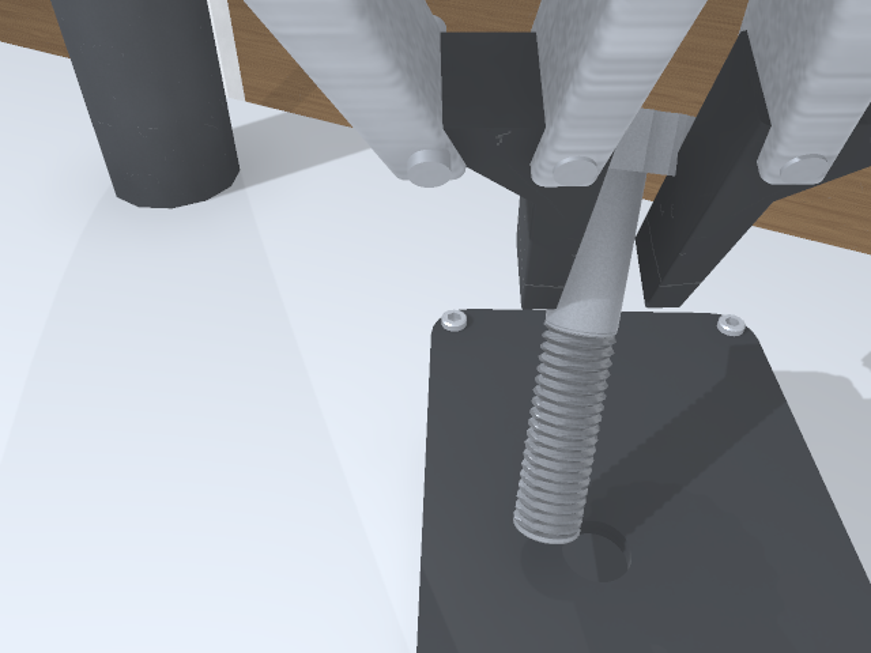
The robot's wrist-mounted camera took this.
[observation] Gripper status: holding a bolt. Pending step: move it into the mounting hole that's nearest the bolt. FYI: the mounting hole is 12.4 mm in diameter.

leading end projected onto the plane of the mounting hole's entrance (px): (542, 548)
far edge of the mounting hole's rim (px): (601, 522)
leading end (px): (545, 527)
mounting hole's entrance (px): (596, 550)
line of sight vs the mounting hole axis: 33.5°
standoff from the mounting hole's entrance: 6.6 mm

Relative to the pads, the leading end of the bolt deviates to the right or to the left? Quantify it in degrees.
7.3° left
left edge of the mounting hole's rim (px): (562, 540)

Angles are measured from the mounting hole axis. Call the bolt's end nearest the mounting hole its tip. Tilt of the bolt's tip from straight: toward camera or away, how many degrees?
Toward, 27.8°

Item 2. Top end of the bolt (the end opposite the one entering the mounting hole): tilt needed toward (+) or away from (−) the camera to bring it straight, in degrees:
27.8°
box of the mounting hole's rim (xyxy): [561, 520, 631, 582]

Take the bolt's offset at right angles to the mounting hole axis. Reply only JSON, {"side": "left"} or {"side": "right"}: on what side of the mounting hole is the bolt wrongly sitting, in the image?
{"side": "left"}

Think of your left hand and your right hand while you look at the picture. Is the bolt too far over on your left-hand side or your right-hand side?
It's too far over on the left-hand side.
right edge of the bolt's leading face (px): (579, 535)
